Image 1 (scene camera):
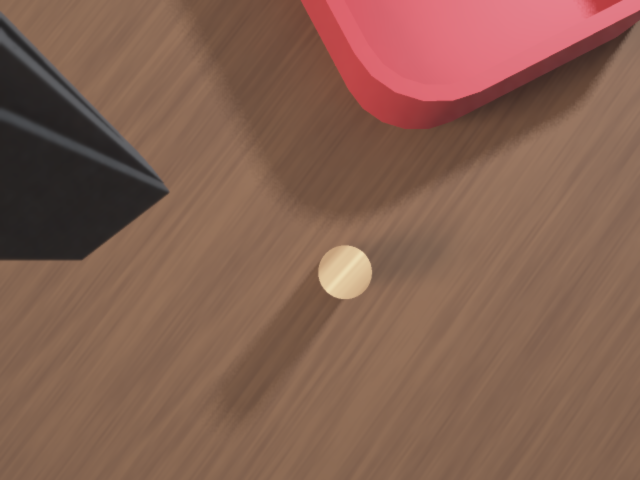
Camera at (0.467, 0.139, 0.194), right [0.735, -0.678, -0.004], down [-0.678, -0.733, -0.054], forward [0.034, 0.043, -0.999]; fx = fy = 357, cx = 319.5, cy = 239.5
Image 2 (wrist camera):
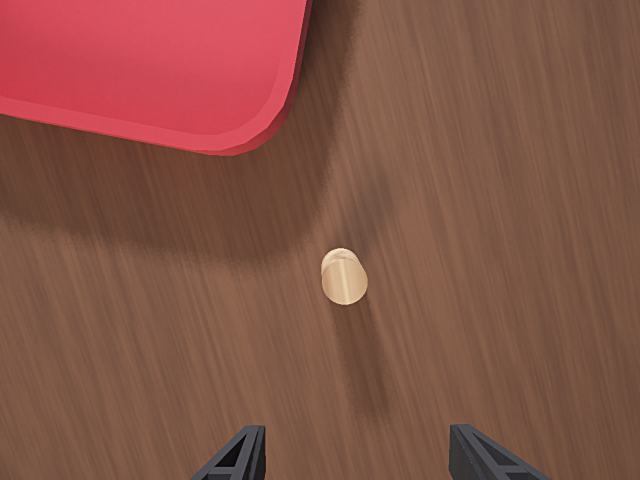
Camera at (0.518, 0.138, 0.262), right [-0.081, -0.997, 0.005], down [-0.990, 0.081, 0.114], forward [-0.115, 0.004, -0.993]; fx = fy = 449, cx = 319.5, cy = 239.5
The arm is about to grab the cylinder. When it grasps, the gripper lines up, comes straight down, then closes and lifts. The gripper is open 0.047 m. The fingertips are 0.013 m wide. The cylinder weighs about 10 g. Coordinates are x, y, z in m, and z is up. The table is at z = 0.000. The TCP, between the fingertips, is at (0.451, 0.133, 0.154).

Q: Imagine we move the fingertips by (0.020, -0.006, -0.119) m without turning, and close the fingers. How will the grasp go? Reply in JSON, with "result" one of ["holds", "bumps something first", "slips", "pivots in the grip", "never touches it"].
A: {"result": "holds"}
